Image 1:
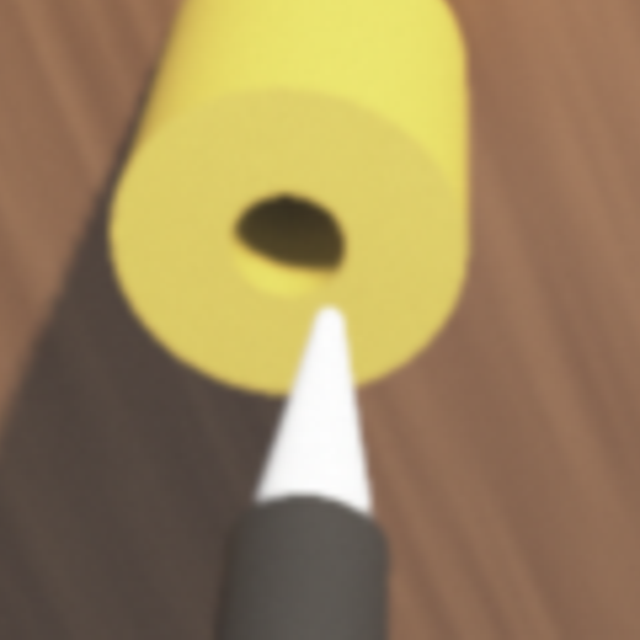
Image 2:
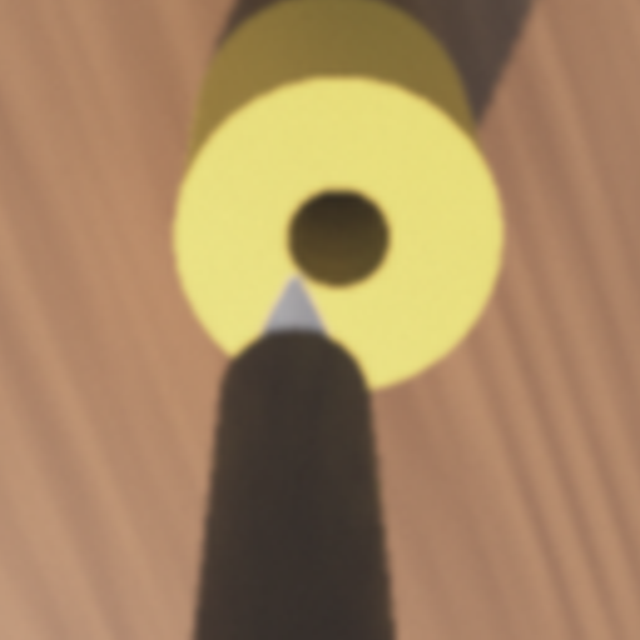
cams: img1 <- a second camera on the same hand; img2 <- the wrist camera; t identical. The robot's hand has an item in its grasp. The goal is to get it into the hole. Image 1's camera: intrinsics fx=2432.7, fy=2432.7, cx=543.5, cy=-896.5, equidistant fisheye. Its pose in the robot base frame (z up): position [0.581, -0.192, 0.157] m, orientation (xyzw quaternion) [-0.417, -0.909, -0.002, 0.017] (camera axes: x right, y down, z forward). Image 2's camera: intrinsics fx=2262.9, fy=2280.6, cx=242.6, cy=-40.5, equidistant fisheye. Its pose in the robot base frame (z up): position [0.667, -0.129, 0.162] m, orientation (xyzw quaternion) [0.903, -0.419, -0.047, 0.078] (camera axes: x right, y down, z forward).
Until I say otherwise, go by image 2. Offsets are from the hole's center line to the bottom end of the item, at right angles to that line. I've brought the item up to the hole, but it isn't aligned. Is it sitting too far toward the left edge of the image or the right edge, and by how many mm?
The left edge, 3 mm
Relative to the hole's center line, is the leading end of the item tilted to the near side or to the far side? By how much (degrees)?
Far side, 4°
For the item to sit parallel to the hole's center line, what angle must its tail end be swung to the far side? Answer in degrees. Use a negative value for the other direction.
4
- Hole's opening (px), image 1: (288, 244)
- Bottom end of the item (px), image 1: (328, 319)
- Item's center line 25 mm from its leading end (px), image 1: (304, 595)
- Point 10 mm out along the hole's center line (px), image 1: (276, 323)
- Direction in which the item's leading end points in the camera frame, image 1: [-0.03, -0.05, 1.00]
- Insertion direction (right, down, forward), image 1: [-0.03, 0.01, 1.00]
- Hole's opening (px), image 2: (338, 238)
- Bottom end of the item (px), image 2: (294, 285)
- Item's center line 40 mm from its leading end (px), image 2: (294, 535)
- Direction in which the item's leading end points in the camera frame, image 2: [0.02, -0.12, 0.99]
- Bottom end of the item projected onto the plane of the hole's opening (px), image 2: (294, 237)
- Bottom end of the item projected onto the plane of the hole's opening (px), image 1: (336, 246)
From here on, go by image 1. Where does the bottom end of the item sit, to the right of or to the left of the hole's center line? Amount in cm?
Right, 0.3 cm
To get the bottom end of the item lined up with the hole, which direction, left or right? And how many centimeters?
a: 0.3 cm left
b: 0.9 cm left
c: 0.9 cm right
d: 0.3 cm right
a
